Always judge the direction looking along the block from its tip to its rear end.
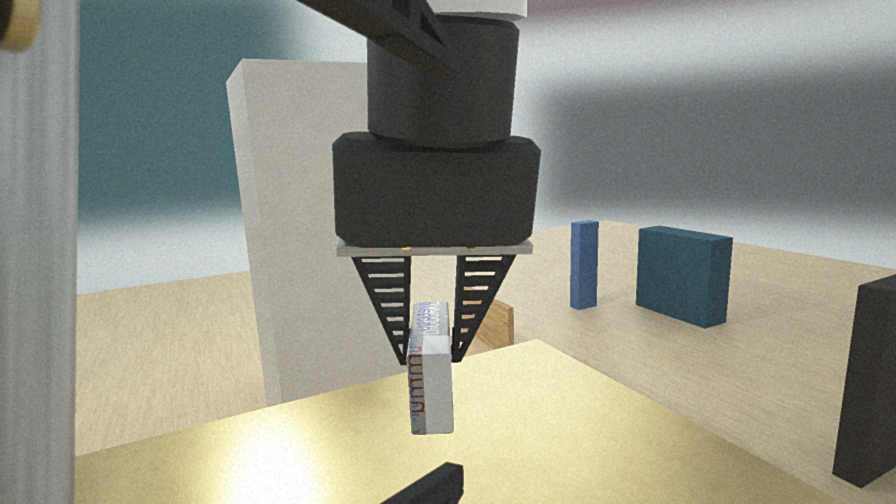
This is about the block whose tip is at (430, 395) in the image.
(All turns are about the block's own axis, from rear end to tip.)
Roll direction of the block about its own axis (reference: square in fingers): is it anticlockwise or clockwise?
Anticlockwise
